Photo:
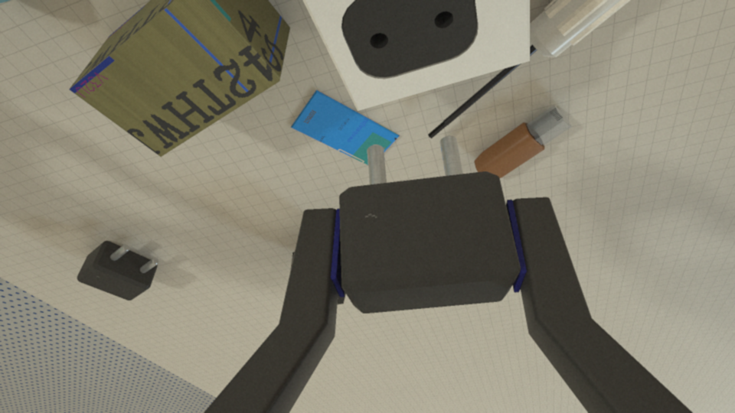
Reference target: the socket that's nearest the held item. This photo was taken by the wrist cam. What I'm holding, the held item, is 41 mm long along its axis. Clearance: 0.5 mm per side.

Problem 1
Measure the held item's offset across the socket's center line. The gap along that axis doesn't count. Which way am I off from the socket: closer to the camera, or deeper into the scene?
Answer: Deeper into the scene.

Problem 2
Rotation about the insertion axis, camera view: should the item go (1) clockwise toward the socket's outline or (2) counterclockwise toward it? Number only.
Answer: 2

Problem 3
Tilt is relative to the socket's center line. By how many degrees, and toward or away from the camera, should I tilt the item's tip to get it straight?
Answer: 3.7 degrees, away from the camera.

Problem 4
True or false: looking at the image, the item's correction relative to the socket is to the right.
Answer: True

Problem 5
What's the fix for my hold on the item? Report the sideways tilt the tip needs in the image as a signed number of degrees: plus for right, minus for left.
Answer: -2.1°
